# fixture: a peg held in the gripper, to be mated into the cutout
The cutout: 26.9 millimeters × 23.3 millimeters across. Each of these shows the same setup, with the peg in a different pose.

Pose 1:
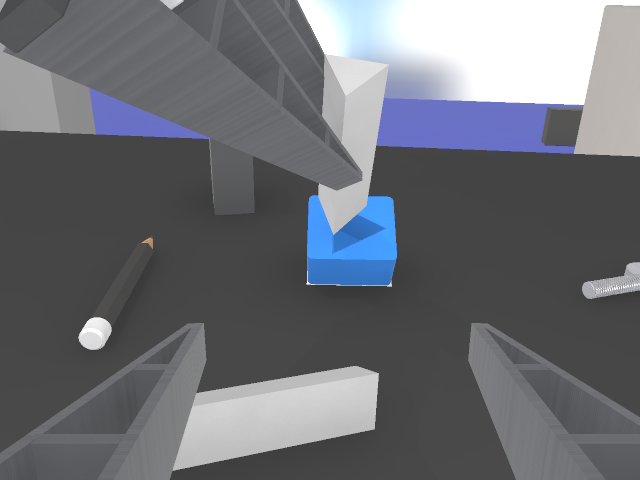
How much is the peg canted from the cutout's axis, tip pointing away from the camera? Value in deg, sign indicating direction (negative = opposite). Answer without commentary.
-2
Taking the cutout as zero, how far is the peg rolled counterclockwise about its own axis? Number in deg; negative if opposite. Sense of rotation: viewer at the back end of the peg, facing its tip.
18
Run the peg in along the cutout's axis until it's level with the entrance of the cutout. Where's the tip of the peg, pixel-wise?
(338,225)

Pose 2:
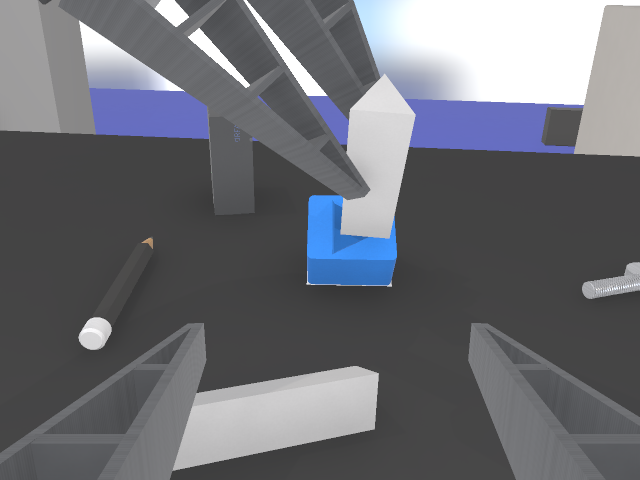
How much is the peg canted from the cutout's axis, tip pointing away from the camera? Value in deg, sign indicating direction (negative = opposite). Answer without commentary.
0
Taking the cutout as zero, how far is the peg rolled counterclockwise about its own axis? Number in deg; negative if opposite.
-35
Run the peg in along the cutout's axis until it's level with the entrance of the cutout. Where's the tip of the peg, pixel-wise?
(365,226)

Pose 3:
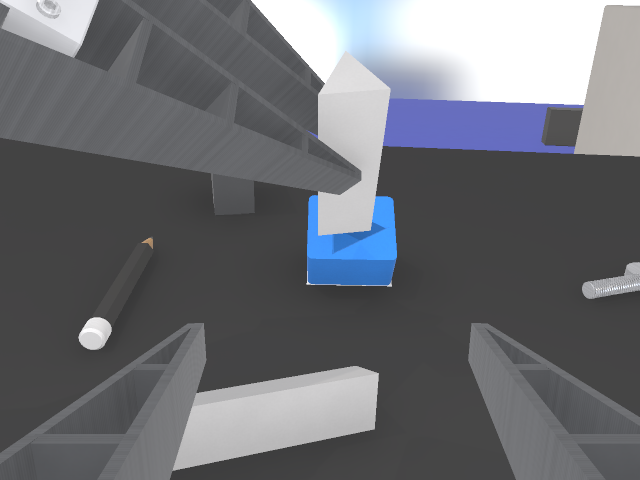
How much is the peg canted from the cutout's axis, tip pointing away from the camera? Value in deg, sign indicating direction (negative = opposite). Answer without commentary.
0
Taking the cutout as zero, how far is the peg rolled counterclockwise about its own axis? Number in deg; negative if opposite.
-22
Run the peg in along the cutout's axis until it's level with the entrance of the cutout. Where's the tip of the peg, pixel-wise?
(340,244)

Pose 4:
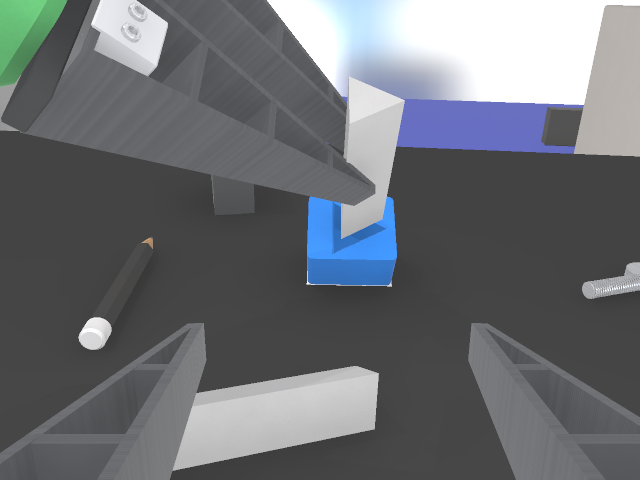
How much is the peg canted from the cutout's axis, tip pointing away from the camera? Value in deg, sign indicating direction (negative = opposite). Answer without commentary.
3
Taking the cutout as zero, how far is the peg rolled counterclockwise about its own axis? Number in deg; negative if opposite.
0
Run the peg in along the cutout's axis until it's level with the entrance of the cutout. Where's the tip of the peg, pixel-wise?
(354,219)

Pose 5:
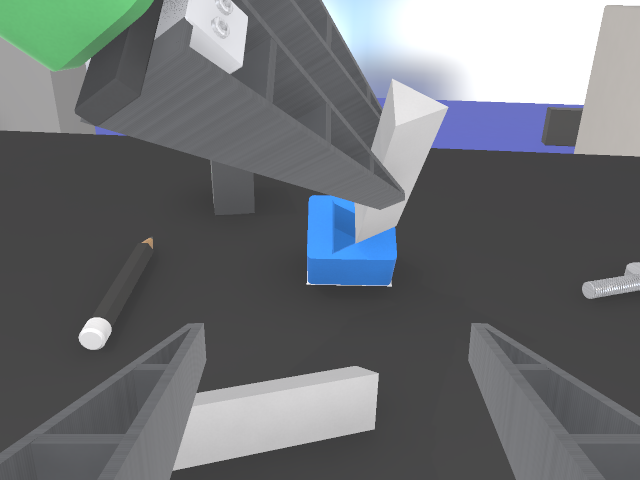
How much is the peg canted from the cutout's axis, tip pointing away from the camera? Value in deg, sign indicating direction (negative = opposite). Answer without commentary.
1
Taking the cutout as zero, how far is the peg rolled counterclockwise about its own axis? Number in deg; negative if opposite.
0
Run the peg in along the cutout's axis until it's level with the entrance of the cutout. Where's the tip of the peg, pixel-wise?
(368,226)

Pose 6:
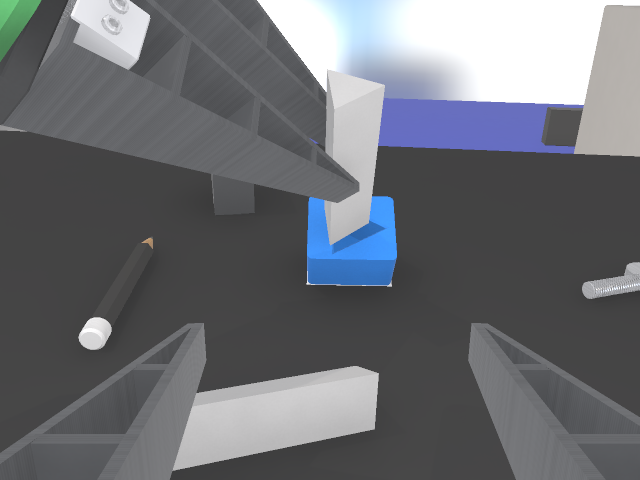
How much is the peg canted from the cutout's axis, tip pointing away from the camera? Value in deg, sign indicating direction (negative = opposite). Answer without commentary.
-4
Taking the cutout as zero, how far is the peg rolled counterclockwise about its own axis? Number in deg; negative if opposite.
7
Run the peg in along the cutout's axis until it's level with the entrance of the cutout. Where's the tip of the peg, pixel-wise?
(340,227)

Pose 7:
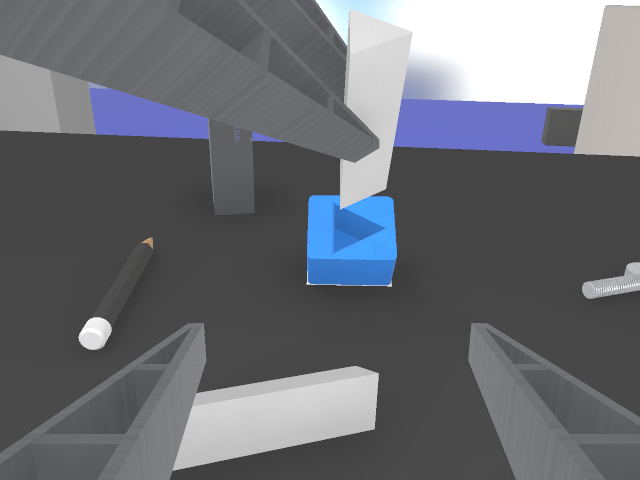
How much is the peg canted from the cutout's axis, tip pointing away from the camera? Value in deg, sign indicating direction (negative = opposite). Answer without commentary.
0
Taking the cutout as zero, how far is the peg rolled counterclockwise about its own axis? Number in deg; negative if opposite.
0
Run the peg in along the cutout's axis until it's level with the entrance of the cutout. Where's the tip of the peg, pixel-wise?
(351,226)

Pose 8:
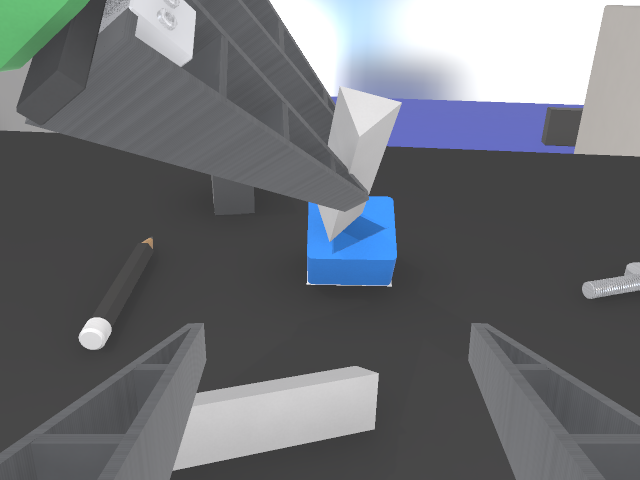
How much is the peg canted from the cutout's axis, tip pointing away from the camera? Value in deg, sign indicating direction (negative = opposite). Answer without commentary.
6
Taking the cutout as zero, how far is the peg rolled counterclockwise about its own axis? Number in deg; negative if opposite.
18
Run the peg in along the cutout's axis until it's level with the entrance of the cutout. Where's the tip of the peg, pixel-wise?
(335,221)
